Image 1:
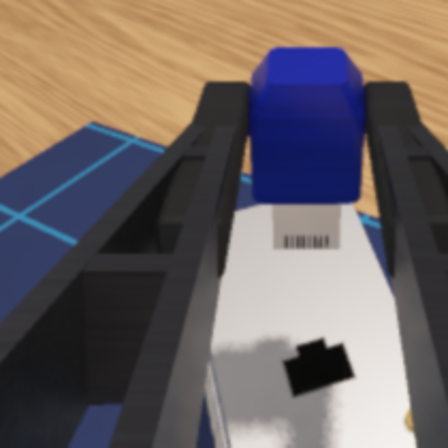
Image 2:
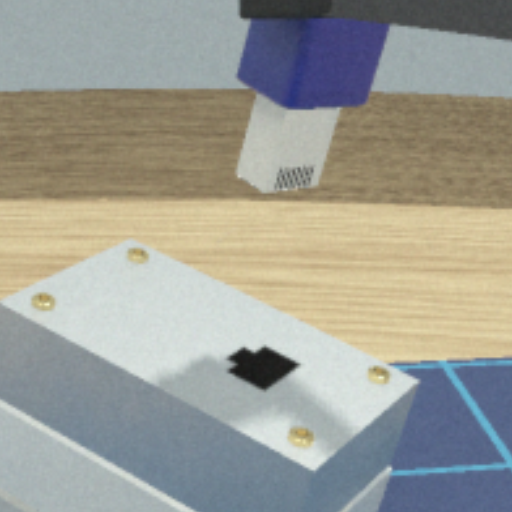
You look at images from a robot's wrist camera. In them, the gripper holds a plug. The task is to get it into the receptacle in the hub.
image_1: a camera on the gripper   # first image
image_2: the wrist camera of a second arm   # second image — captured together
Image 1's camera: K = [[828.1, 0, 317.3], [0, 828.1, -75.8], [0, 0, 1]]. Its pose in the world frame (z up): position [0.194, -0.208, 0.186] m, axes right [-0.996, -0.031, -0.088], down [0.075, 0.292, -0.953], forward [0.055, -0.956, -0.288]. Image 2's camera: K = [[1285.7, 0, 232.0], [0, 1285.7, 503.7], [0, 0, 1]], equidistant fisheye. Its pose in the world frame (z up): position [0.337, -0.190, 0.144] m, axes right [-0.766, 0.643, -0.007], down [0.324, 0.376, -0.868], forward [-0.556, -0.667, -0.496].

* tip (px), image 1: [306, 234]
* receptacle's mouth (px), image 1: [318, 369]
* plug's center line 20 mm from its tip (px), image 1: [306, 155]
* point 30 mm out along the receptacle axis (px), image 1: [316, 268]
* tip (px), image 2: [276, 181]
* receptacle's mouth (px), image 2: [264, 368]
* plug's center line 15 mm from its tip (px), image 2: [301, 92]
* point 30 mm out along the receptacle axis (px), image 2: [307, 205]
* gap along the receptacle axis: 32 mm
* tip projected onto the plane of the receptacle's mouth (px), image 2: [233, 352]
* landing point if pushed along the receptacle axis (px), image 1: [309, 340]

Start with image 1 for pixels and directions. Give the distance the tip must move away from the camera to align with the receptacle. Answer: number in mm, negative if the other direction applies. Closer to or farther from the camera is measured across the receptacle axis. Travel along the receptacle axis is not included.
-6

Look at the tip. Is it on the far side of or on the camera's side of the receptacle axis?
far side

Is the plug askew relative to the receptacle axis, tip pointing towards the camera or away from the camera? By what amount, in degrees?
1° away

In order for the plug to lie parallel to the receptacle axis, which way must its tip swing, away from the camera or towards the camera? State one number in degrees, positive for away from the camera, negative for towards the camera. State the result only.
-1

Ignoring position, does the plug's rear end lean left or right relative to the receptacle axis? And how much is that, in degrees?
1° right

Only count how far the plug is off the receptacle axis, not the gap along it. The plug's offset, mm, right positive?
-2 mm

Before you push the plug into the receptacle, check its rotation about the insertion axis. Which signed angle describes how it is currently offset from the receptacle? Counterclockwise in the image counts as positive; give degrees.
-17°

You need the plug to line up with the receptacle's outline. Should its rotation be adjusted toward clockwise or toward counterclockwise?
It should be adjusted toward counterclockwise.

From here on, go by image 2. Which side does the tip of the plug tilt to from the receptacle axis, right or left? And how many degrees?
1° left

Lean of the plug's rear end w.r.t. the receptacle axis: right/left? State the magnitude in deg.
1° right
